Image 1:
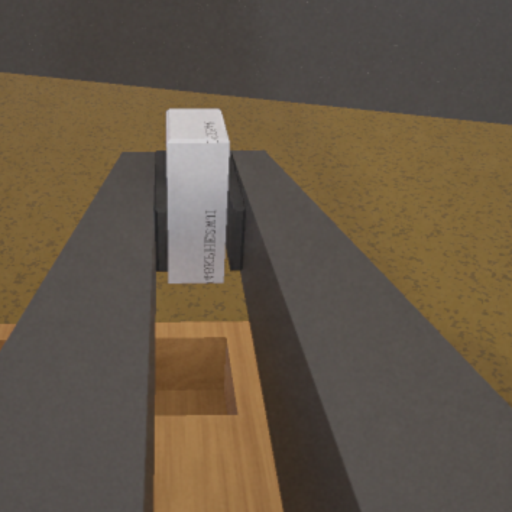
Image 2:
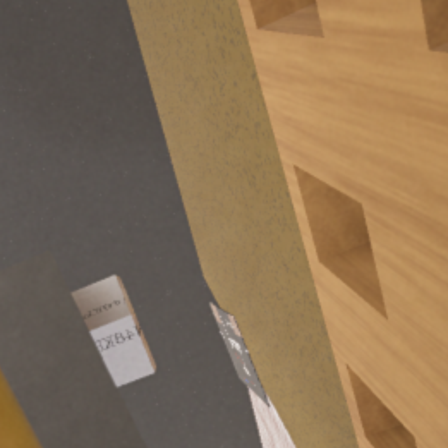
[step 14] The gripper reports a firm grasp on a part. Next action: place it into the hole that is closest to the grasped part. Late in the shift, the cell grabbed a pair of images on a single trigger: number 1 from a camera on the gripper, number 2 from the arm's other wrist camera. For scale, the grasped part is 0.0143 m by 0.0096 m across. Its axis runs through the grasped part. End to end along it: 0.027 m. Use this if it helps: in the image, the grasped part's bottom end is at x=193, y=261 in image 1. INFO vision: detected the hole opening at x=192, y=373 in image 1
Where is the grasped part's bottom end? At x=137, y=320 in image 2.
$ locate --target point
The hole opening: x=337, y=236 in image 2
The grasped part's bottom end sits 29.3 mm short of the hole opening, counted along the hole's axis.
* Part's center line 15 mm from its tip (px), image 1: x=194, y=190
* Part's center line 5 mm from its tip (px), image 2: x=104, y=333
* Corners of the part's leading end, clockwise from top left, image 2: x=120, y=277, x=139, y=324, x=156, y=366, x=135, y=315
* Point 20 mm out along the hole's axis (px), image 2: x=197, y=292
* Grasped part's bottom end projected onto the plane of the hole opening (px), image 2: x=341, y=239
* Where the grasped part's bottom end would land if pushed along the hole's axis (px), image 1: x=192, y=377
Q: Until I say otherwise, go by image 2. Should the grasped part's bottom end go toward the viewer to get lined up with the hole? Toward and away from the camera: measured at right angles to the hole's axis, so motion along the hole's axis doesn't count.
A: No
